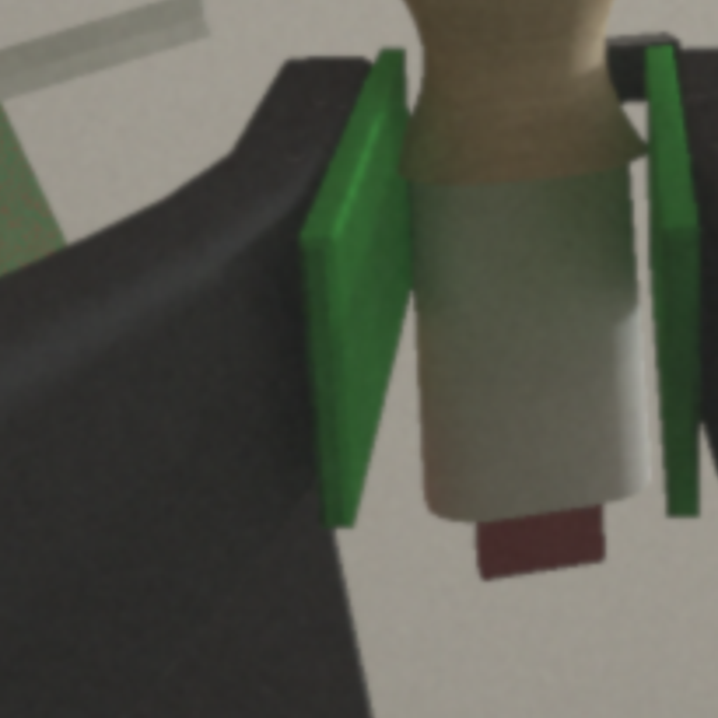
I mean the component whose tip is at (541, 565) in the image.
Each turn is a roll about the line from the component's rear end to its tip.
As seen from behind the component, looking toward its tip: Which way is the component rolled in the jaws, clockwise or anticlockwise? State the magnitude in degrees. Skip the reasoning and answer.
anticlockwise, 11°

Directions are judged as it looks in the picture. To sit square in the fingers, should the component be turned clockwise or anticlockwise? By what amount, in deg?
clockwise, 11°

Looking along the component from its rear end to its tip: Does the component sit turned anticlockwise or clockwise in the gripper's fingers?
anticlockwise

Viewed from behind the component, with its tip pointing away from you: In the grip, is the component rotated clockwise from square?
no

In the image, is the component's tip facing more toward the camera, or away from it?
away
